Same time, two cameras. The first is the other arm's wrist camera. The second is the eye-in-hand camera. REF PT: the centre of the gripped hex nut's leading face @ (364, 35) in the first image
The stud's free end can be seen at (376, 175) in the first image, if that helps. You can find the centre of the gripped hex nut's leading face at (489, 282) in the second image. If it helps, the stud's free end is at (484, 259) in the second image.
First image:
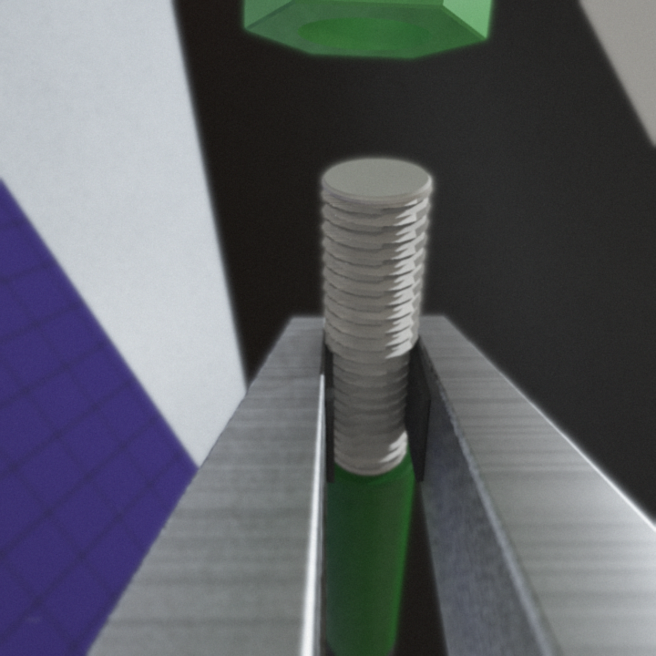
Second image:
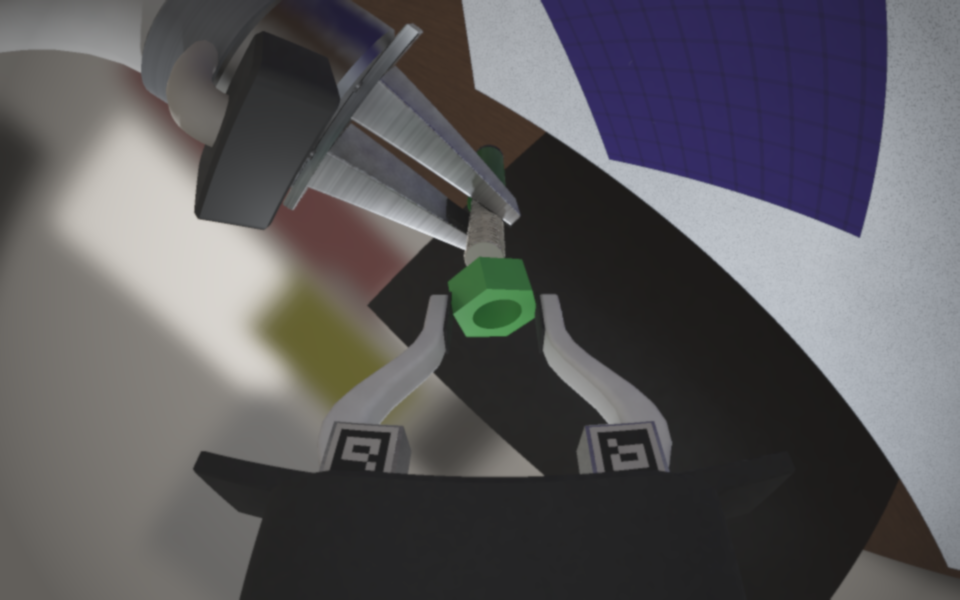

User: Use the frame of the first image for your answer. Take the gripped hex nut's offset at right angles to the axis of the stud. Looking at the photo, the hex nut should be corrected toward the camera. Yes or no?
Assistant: Yes
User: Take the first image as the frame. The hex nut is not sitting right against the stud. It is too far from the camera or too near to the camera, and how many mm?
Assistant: Too far from the camera, by 1.0 mm.
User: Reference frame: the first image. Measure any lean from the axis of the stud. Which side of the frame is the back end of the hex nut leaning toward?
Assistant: Right
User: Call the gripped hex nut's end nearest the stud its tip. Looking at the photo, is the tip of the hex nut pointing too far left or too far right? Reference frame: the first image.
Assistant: It's pointing too far left.
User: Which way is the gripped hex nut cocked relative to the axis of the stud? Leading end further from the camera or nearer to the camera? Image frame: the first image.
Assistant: nearer
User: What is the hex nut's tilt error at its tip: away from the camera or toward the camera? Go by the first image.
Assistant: The tip is off by 20° toward the camera.
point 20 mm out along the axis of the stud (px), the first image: (382, 9)
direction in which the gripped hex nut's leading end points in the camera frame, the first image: [-0.05, 0.95, 0.29]
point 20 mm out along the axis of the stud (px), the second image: (483, 289)
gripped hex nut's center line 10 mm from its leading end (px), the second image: (495, 306)
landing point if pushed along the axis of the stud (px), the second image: (490, 257)
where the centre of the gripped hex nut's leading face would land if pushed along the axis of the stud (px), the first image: (361, 173)
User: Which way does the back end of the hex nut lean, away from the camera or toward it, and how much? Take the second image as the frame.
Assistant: Away from the camera, 16 degrees.
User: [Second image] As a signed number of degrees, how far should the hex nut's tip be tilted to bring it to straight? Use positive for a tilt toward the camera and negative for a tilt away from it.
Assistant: -16°
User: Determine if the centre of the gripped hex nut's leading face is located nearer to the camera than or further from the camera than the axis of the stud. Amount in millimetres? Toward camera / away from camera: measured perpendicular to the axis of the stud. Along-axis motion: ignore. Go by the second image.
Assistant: nearer, 0.8 mm
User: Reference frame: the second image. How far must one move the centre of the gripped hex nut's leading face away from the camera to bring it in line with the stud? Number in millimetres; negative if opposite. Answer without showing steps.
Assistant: 0.8
